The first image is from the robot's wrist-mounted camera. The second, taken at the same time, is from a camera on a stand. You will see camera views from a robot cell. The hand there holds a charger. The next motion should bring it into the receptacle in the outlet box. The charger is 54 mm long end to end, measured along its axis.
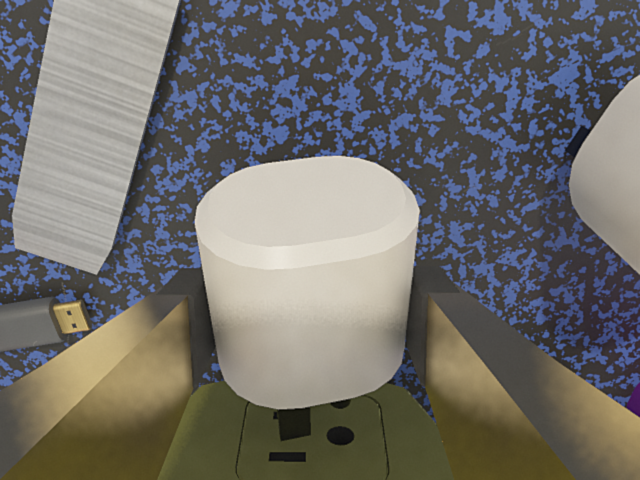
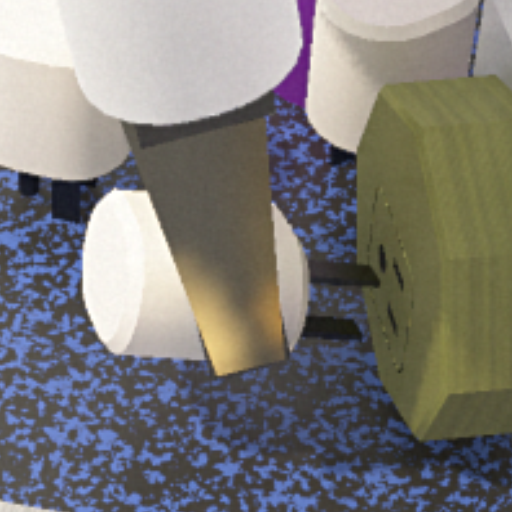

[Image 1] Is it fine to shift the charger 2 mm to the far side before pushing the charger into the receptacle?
No. That move goes the wrong way. Swing the charger's tail end 14° to the far side, pivoting on its tip. Twist it 13° clockwise, as seen from its tail end. Shift the charger 2 mm to the near side. Then push it straight in.
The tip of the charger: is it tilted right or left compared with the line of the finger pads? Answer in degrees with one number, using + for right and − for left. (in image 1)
0
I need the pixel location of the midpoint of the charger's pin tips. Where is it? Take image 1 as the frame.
(313, 406)
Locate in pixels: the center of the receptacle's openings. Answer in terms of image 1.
(312, 435)
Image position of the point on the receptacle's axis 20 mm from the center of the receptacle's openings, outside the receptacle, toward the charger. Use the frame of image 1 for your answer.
(313, 356)
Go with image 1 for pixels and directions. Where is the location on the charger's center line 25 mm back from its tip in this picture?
(310, 323)
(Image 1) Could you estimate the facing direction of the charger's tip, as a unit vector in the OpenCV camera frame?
[0.01, 0.78, 0.62]
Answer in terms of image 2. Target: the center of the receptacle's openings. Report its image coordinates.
(389, 279)
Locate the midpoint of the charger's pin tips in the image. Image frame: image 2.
(359, 290)
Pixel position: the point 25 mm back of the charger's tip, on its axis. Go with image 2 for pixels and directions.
(242, 280)
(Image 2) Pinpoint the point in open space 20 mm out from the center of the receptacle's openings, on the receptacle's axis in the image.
(290, 288)
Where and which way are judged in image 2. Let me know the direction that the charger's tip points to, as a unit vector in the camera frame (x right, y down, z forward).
[0.97, 0.09, 0.23]
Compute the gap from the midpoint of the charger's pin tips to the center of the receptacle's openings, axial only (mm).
6
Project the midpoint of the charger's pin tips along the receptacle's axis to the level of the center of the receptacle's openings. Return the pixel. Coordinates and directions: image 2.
(388, 287)
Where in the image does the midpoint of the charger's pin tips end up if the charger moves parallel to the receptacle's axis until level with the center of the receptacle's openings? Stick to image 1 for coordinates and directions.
(313, 428)
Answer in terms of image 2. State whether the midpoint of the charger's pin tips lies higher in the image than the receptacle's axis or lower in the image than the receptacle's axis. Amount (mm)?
2 mm lower
